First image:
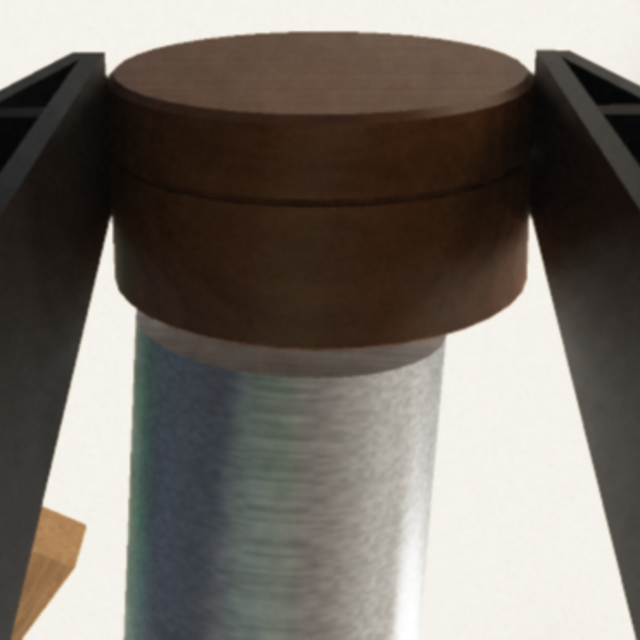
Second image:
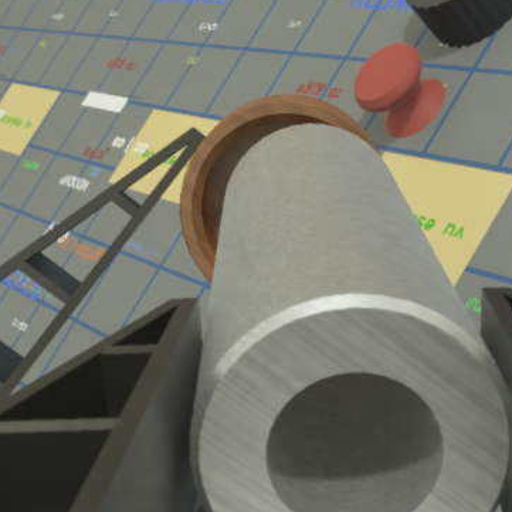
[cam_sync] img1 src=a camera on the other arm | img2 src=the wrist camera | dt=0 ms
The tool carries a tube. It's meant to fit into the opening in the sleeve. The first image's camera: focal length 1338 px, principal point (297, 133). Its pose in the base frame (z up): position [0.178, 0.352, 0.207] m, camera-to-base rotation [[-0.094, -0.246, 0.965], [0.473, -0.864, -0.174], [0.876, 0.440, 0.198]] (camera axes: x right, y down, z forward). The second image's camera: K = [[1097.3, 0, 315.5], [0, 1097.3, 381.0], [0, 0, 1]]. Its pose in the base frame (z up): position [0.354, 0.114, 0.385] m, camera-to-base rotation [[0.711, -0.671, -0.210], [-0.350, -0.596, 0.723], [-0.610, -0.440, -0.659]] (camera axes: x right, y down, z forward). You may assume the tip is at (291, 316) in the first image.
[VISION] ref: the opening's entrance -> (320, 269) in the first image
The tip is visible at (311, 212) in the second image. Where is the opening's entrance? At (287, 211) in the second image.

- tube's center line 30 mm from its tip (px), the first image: (277, 542)
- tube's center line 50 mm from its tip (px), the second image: (323, 280)
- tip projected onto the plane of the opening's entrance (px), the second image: (311, 207)
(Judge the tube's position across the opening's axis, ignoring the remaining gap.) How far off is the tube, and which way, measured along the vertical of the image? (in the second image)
1.0 mm toward the top
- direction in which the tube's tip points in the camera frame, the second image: [-0.05, -0.37, 0.93]
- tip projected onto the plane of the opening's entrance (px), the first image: (291, 257)
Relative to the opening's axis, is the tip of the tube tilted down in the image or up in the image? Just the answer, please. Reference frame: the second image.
up
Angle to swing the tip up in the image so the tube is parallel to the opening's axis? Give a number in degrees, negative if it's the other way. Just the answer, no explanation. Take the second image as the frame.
-3.9
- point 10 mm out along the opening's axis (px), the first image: (320, 349)
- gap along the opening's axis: 0.0074 m
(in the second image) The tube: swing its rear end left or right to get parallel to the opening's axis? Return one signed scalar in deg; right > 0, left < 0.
-1.9
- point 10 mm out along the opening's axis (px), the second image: (286, 219)
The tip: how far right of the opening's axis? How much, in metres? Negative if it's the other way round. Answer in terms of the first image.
-0.0034
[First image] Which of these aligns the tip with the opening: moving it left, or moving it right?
right
